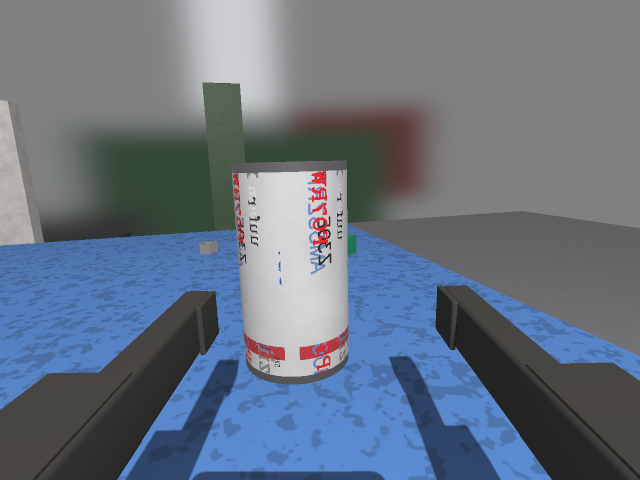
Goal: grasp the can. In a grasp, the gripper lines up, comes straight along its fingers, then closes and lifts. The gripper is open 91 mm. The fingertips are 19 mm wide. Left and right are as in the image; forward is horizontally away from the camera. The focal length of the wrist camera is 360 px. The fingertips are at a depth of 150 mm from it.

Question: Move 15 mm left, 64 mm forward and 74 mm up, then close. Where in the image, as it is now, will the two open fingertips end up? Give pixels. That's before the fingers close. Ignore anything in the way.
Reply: (212, 139) and (377, 134)

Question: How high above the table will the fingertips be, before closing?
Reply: 135 mm

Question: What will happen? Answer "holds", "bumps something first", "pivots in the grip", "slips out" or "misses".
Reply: misses

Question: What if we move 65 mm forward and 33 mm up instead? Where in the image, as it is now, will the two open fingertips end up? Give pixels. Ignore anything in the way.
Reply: (244, 213) and (402, 209)

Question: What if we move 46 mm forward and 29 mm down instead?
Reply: (244, 328) and (408, 324)
